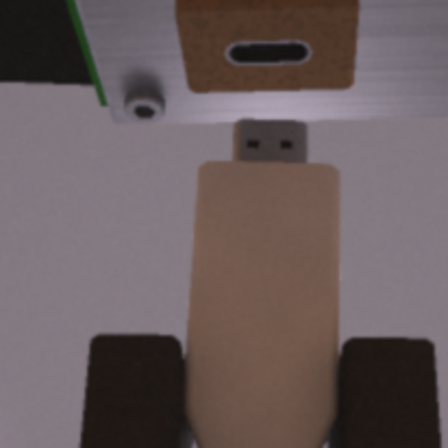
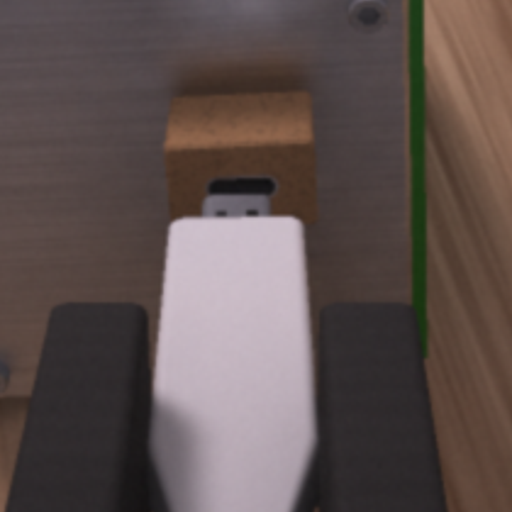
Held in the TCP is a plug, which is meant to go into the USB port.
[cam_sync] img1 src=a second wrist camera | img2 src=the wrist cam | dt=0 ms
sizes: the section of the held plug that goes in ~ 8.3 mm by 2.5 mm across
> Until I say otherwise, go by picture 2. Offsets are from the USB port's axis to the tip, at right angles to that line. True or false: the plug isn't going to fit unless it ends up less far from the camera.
False

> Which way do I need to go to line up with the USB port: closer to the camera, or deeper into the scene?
Deeper into the scene.

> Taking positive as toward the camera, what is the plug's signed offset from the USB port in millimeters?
+3.9 mm

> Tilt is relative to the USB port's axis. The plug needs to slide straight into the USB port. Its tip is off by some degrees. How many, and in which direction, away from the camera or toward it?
4 degrees, away from the camera.
